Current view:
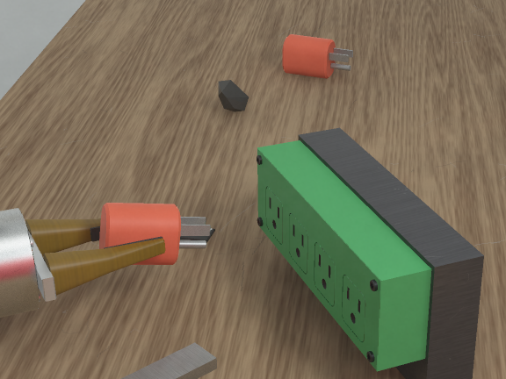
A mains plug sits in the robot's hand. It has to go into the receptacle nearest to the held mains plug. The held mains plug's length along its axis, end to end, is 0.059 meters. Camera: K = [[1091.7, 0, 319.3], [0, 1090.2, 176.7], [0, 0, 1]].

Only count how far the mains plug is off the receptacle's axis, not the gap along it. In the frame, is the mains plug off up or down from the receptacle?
down
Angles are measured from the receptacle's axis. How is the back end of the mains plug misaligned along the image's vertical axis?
Tilted up
